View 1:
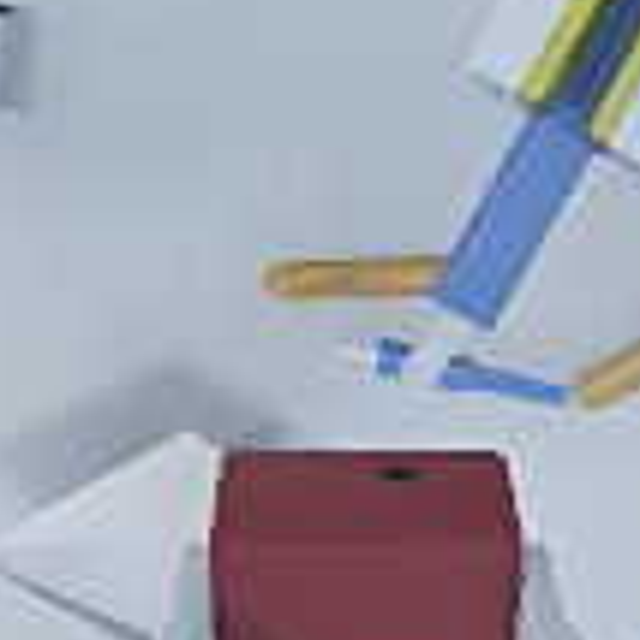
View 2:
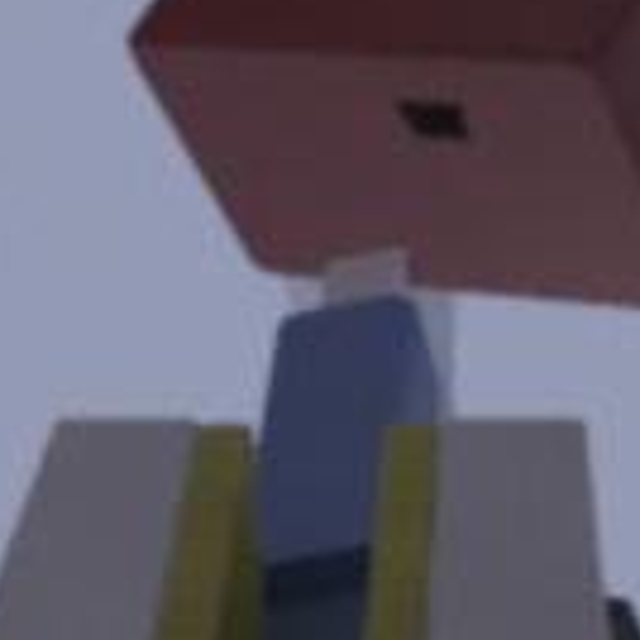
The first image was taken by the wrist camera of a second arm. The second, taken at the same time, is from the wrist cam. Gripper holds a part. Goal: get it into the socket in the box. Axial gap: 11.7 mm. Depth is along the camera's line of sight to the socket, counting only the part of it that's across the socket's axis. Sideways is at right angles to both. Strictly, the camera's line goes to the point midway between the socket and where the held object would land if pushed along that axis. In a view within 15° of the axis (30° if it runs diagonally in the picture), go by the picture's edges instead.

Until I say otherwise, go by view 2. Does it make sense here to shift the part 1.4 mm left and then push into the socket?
Not yet. Swing the part's tail end 11 degrees left and 32 degrees to the far side, pivoting on its tip. Turn it 3 degrees counterclockwise, as seen from its tail end. Then make that move, and guide it straight in.
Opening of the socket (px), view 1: (399, 472)
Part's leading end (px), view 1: (413, 388)
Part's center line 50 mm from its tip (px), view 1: (628, 14)
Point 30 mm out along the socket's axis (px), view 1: (404, 240)
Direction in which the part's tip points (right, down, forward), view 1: [-0.49, 0.87, 0.09]
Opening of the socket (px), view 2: (435, 121)
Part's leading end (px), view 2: (370, 273)
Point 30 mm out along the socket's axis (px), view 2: (197, 511)
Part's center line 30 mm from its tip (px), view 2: (334, 567)
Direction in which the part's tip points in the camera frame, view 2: [0.00, -0.46, 0.89]
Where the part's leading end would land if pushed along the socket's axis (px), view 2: (457, 129)
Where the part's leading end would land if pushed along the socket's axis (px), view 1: (411, 474)
